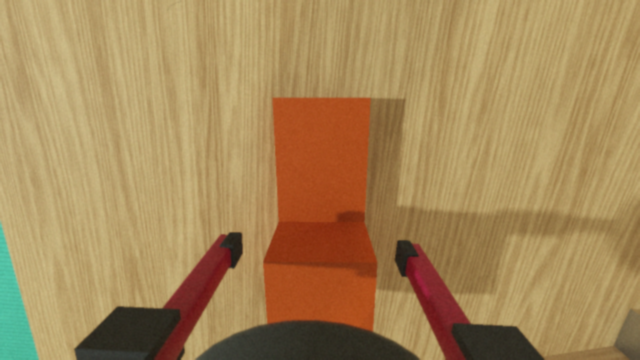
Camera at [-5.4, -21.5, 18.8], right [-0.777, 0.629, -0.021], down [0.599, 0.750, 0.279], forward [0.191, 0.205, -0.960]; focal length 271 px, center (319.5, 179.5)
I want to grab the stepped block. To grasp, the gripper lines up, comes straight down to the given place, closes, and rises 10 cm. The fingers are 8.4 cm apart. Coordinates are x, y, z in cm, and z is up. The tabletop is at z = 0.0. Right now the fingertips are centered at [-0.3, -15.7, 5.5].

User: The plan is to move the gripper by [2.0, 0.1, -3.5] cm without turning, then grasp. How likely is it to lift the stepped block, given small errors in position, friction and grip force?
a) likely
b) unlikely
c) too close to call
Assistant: b

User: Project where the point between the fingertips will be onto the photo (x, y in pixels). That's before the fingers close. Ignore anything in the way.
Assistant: [299, 237]

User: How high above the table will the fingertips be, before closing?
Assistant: 2.0 cm
